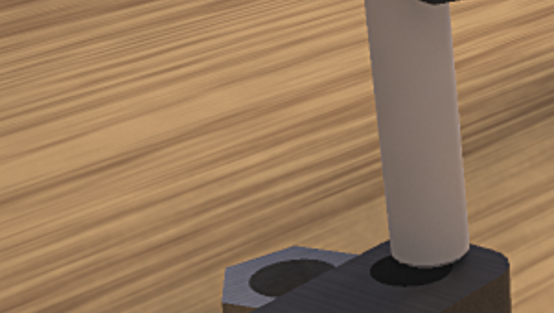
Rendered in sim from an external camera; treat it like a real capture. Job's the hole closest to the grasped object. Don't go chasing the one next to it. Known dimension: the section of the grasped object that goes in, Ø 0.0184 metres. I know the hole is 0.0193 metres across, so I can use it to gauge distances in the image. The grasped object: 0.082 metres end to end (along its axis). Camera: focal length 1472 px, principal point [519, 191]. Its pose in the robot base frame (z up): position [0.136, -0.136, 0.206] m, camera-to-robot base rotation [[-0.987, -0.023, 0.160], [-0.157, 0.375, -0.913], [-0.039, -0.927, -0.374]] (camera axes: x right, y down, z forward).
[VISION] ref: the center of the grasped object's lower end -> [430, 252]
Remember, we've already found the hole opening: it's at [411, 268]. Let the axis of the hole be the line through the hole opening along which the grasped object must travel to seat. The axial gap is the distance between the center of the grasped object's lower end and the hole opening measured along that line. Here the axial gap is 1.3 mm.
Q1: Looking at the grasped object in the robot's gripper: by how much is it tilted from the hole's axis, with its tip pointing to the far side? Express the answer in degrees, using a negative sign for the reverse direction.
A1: 1

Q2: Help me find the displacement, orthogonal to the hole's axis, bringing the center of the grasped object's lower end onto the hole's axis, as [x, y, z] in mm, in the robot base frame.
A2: [3.3, 6.2, 0.0]

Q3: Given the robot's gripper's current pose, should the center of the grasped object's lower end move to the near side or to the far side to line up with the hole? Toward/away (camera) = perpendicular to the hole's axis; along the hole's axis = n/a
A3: Near side

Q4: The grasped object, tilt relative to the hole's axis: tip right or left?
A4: Right

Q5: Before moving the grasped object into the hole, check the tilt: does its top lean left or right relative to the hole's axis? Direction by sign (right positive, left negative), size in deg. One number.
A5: -2

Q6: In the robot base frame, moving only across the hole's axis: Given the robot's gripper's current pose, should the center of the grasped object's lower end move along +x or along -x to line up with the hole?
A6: +x

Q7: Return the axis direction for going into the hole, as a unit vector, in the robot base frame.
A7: [0.00, 0.00, -1.00]

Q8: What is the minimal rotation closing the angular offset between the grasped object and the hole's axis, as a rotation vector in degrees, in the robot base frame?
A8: [1, -1, 0]
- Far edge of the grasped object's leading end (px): [429, 238]
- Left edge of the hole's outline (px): [369, 271]
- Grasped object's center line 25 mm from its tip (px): [421, 153]
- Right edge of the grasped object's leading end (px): [464, 249]
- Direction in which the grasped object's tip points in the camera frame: [0.06, 0.92, 0.39]
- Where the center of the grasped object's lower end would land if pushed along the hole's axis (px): [431, 257]
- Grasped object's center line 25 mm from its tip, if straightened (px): [424, 152]
